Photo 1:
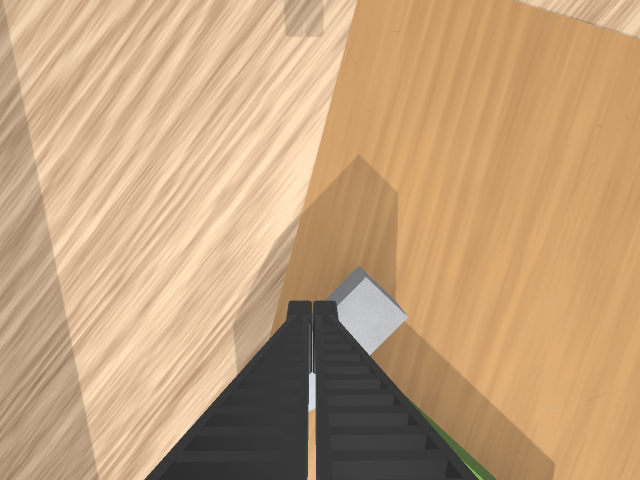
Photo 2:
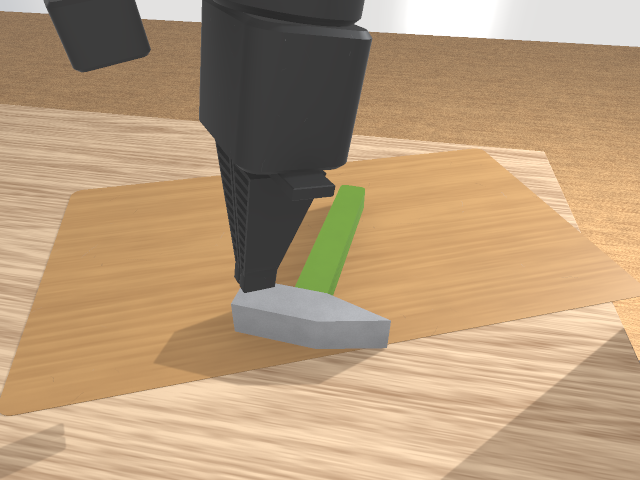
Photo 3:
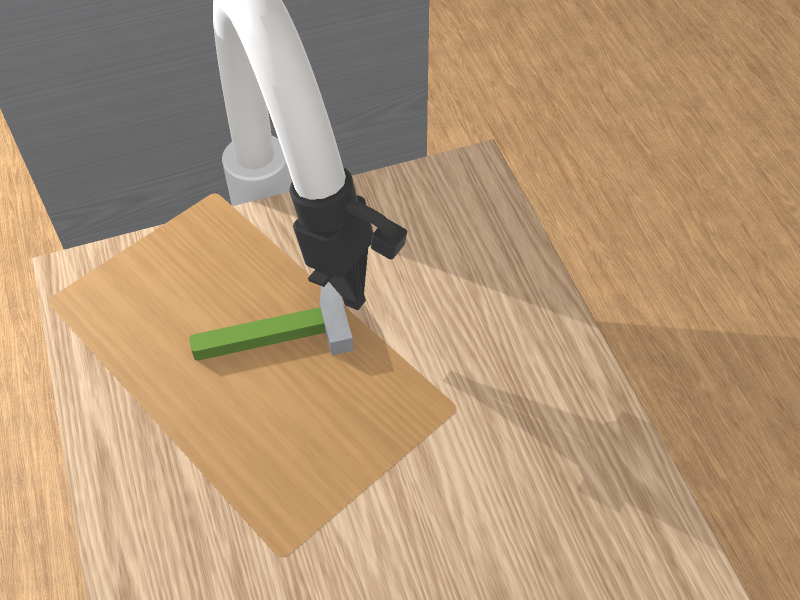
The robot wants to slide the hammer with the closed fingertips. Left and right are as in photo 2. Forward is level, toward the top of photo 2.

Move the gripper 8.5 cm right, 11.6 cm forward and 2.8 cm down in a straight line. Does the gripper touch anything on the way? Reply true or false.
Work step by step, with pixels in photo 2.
Path of the gripper's tip: [254, 281] to [373, 214]
Height above the table: 6.2 cm to 3.4 cm
Nothing is in the way.
Answer: false
